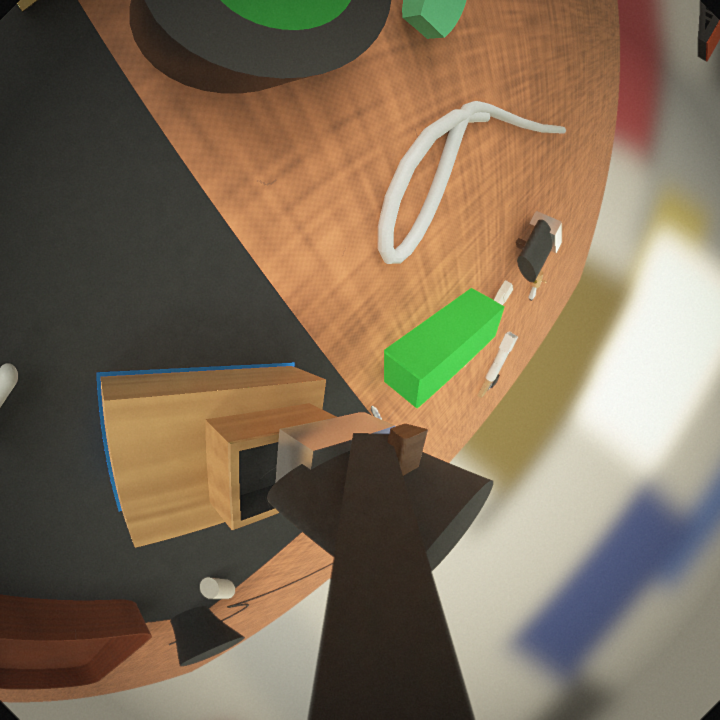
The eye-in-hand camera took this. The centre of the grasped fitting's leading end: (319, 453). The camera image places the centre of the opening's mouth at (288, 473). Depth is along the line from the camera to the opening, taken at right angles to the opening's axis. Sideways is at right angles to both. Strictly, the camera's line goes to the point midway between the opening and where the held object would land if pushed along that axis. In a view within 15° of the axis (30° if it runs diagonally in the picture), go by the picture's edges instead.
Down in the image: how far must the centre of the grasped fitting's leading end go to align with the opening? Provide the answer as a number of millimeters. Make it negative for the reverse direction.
10.0
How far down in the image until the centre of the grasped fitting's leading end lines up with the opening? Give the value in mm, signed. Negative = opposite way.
10.0
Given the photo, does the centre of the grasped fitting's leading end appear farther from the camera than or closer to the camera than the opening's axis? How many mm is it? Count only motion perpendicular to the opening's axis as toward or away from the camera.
Farther, 2.8 mm
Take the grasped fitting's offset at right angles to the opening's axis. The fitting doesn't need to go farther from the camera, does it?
No, it doesn't.
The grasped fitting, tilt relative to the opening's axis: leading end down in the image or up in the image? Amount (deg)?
0 deg
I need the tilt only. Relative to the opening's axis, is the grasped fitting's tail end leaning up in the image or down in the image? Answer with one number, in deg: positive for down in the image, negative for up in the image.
0
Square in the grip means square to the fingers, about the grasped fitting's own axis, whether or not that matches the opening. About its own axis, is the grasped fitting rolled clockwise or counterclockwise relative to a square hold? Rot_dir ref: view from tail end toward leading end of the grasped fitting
Clockwise
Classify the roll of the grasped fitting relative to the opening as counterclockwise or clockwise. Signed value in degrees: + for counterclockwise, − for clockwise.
-1
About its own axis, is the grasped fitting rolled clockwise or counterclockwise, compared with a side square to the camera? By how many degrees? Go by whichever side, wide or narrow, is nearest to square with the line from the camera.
Counterclockwise, 36 deg
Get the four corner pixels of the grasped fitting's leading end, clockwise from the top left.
(279, 428), (358, 412), (348, 470), (274, 497)
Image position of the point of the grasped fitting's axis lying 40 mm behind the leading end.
(442, 521)
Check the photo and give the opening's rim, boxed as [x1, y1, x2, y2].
[238, 428, 332, 521]
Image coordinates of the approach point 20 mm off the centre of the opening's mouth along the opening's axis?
(338, 510)
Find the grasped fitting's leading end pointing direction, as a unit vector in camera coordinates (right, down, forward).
[-0.75, -0.22, 0.62]
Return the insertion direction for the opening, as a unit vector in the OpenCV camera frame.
[-0.75, -0.22, 0.62]
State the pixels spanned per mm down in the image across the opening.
3.4
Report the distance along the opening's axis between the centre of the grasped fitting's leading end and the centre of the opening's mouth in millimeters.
2.8 mm
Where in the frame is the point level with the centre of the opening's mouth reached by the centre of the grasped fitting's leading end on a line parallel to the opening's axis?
(312, 449)
